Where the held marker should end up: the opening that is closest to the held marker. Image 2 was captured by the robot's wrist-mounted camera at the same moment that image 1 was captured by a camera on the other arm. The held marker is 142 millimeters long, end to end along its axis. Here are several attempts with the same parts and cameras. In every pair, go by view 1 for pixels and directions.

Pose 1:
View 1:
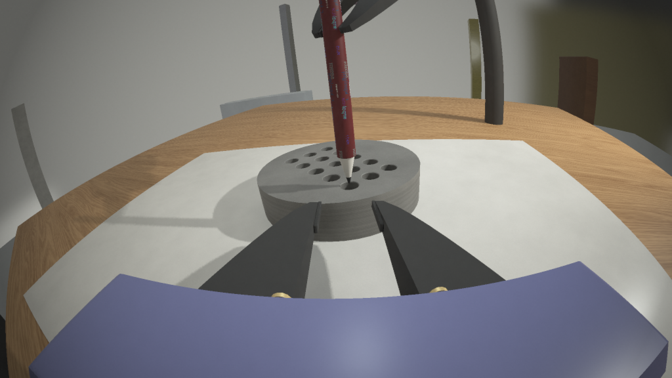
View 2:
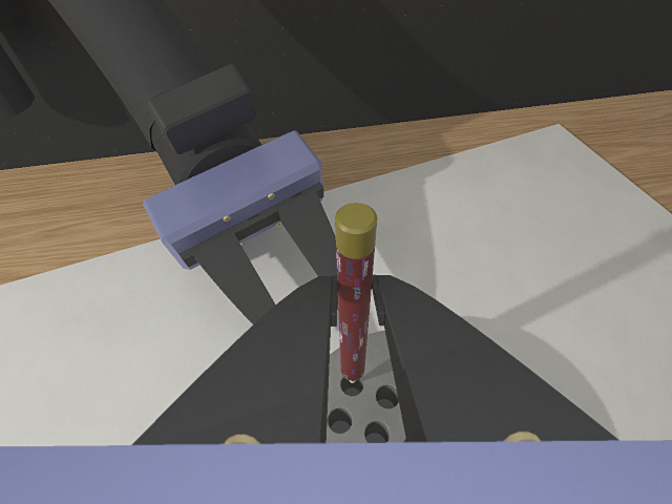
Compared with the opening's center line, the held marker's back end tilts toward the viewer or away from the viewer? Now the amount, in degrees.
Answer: 0 degrees

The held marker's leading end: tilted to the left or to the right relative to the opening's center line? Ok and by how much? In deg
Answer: 0 degrees

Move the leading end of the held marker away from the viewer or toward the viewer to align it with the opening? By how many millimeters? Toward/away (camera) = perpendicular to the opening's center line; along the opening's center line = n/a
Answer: 0.0 mm

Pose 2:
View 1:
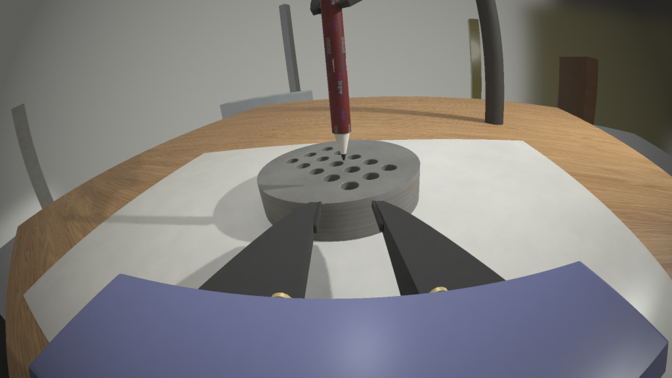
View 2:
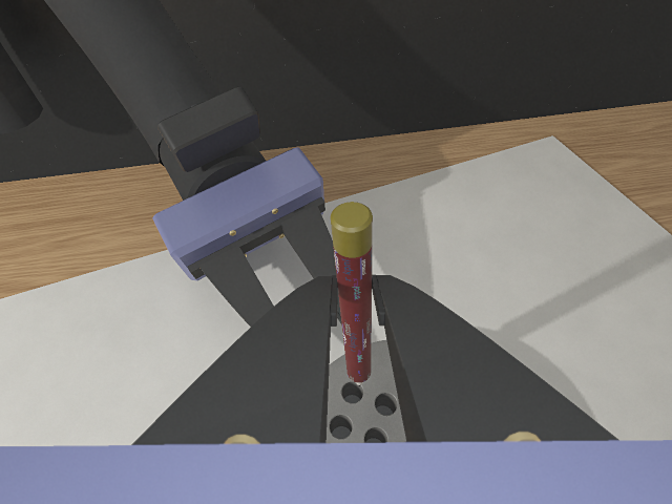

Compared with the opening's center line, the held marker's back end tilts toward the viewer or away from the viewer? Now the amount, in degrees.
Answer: 2 degrees toward

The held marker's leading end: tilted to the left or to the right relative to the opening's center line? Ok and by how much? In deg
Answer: 2 degrees left

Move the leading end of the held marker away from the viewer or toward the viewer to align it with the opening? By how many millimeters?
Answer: 4.0 mm toward
